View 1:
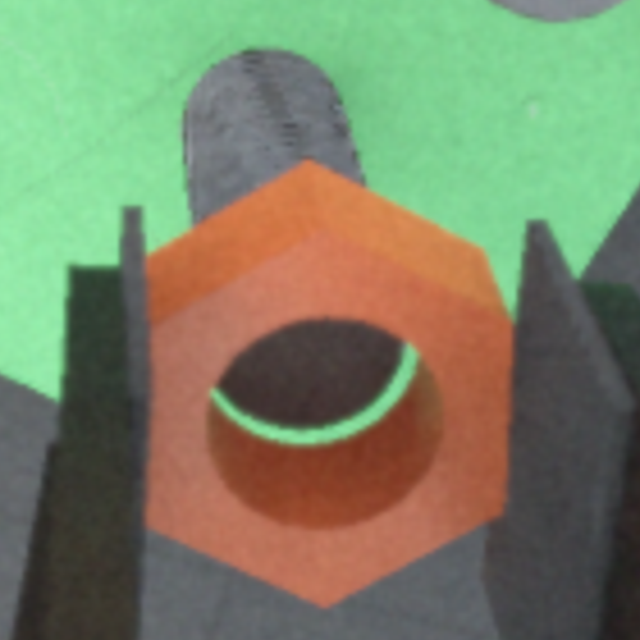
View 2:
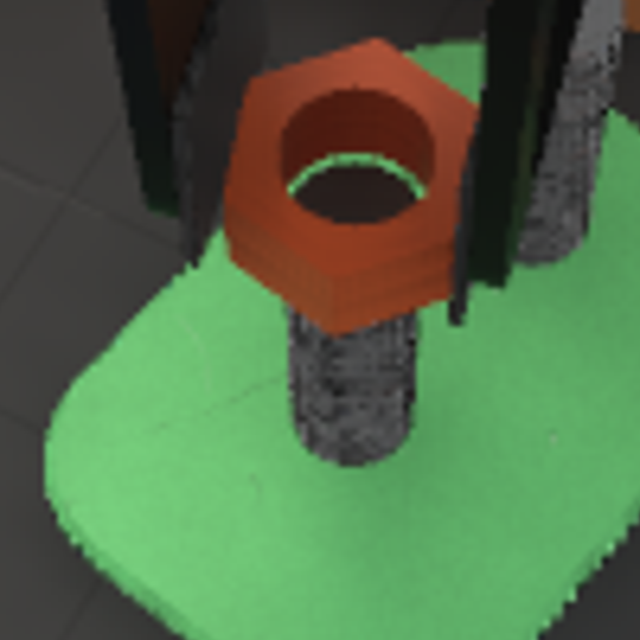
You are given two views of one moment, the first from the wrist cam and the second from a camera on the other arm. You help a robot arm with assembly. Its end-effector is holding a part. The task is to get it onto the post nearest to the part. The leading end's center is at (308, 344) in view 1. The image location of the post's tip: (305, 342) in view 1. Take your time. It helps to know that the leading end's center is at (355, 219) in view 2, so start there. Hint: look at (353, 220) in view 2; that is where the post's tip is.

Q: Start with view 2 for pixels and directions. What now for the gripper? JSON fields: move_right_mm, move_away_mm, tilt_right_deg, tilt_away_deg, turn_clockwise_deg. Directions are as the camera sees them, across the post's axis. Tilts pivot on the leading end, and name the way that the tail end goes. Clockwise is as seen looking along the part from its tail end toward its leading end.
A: {"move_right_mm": -0.1, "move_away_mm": 0.0, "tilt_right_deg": 0, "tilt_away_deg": 0, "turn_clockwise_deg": 0}
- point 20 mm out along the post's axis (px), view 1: (347, 555)
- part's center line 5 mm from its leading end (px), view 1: (317, 390)
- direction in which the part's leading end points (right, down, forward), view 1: [-0.02, -0.44, 0.90]
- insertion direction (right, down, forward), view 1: [-0.02, -0.44, 0.90]
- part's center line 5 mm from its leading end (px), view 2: (356, 182)
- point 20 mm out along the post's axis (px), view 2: (355, 60)
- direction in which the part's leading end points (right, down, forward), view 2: [0.03, 0.47, 0.88]
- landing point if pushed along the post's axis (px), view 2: (355, 220)
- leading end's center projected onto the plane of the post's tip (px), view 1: (308, 342)
